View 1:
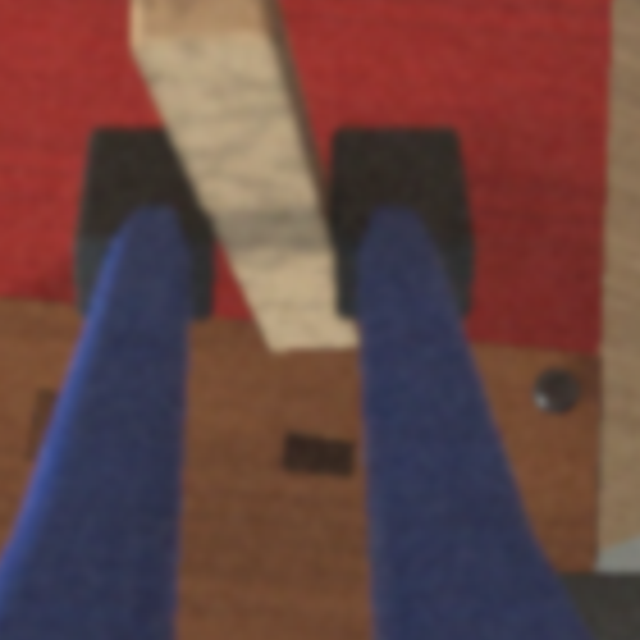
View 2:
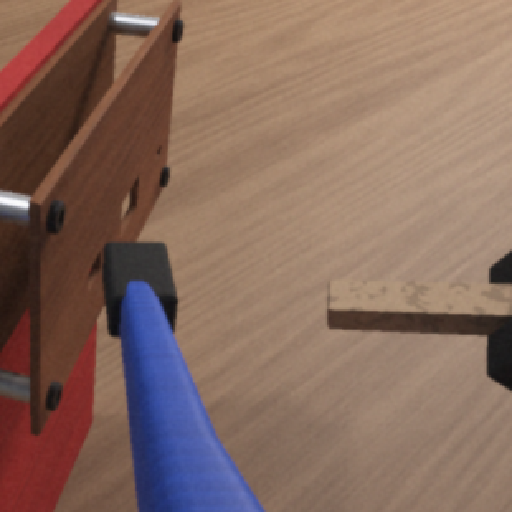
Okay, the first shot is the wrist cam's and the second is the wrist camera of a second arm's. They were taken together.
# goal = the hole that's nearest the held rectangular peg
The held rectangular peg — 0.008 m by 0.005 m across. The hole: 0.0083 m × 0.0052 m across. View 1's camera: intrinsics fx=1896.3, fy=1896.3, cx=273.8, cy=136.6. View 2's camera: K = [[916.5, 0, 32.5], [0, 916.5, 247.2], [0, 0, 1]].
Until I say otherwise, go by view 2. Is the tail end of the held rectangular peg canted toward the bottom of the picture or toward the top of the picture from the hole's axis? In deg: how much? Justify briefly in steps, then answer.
Tip at (327, 304)
20 mm back along its center line: (446, 308)
If it were straight, that would be at (443, 327)
The difference has a component of 19.7 px toward the top of the picture
At about 5.64 px/mm, that's 19.7 / 5.64 = 3.5 mm
Its tail end leans asin(3.5 / 20) = 10° that way, so its tip points toward the bottom of the picture
So: 10° up
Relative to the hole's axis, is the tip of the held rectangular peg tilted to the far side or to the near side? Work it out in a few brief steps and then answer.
If it were straight, the held rectangular peg would be seen about 91° from end-on
It's seen about 89° from end-on
Its tail end leans 91 - 89 = 2° to the near side, so its tip points to the far side
So: Far side
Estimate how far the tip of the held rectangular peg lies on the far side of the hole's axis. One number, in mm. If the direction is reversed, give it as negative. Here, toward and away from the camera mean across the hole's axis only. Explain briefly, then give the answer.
View 2: tip at (327, 304), hole at (94, 270)
View 1: tip at (314, 322), hole at (318, 453)
Let g be the gap along the axis, d the offset away from view 2's camera, and s the offset downward in view 2
s ≈ -2.8 mm
In view 2 it looks 43.0 mm out along the axis: 0.98 g + 0.22 d = 43.0
In view 1 it looks -0.3 mm across the axis (right is positive): -0.74 d + 0.67 s = -0.3
Solving: g = 44.4 mm, d = -2.1 mm
So: -2.1
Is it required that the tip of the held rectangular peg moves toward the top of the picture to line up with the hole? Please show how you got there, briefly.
Tip at (327, 304), hole at (94, 270)
Gap along the axis ≈ 44.6 mm
Pushed straight in, it lands at (95, 256)
Its miss has a component of 13.8 px toward the top of the picture
Scale that way ≈ 5.02 px/mm
Offset = 13.8 / 5.02 = 2.7 mm
So: No
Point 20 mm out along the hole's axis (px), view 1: (318, 387)
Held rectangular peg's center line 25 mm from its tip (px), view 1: (286, 242)
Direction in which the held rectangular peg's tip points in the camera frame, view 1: [0.11, 0.35, 0.93]
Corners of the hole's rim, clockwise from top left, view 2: (101, 249), (100, 270), (88, 293), (88, 271)
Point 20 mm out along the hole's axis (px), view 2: (193, 291)
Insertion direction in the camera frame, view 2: [-0.94, -0.19, 0.29]
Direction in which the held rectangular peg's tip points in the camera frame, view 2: [-0.95, -0.02, 0.32]
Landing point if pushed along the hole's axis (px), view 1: (316, 482)
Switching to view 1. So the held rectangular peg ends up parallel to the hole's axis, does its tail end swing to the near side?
No
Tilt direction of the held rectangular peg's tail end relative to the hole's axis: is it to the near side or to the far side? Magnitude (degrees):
9° to the near side
